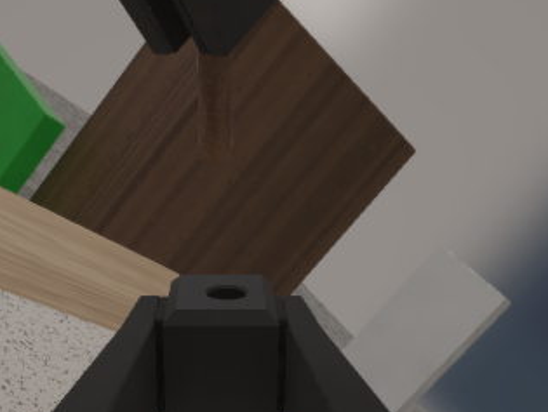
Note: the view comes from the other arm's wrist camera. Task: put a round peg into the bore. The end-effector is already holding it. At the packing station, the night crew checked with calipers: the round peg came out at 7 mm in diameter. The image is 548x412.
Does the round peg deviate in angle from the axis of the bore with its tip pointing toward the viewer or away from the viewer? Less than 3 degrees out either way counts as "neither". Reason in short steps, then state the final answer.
If it were straight, the round peg would be seen about 81° from end-on
It's seen about 81° from end-on
Its back end leans 81 - 81 = 0°
=> neither

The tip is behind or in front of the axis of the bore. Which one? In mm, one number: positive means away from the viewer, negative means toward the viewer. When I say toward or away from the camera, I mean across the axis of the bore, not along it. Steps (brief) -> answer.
Tip at (214, 158), bore at (226, 292)
Gap along the axis ≈ 28.1 mm
Pushed straight in, it lands at (215, 286)
Its miss has a component of 5.9 px away from the viewer
Scale that way ≈ 1.51 px/mm
Offset = 5.9 / 1.51 = 3.9 mm
=> 3.9

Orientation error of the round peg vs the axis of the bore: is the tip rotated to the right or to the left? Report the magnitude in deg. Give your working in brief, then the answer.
Tip at (214, 158)
10 mm back along its center line: (215, 108)
If it were straight, that would be at (214, 108)
The difference has a component of 0.4 px to the right
At about 4.93 px/mm, that's 0.4 / 4.93 = 0.1 mm
Its back end leans asin(0.1 / 10) = 1° that way, so its tip points to the left
=> 1 degree left
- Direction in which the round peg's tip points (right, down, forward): [-0.01, 0.94, 0.35]
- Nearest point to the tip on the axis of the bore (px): (227, 161)
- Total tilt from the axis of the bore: 1 degree
